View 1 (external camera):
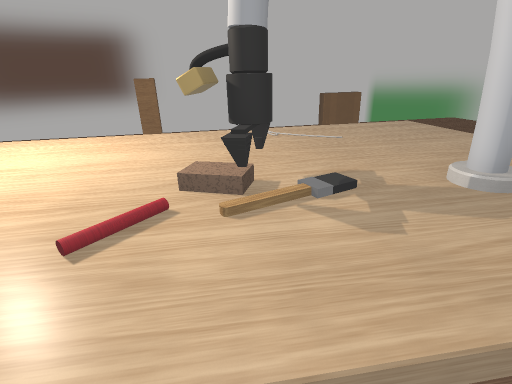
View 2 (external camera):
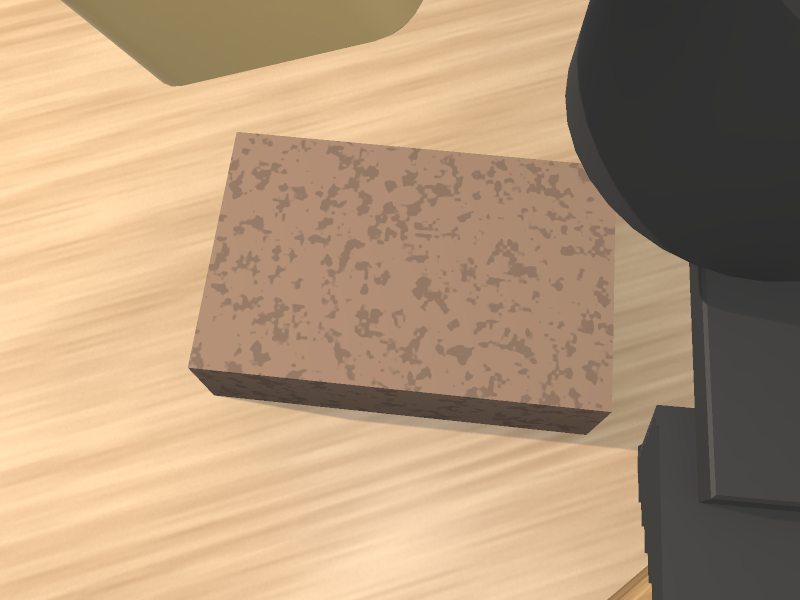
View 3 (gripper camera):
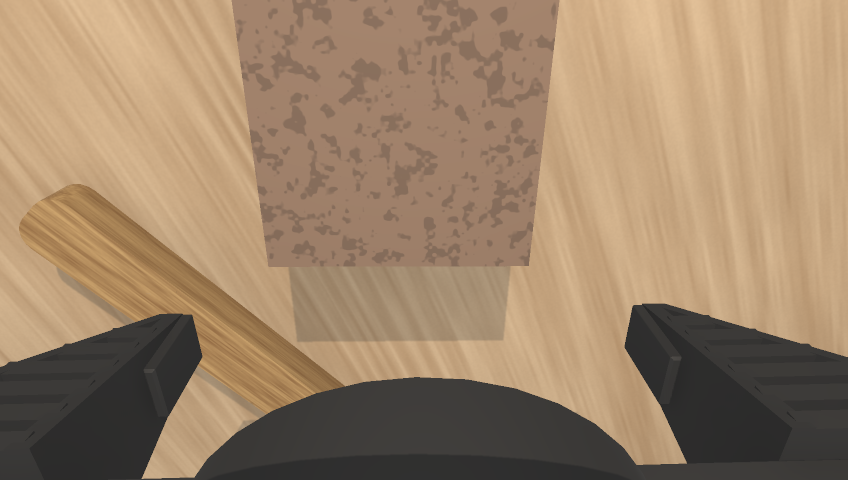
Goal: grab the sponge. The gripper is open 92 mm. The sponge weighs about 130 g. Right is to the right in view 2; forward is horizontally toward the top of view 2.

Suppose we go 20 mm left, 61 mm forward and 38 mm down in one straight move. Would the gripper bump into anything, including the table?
Yes.
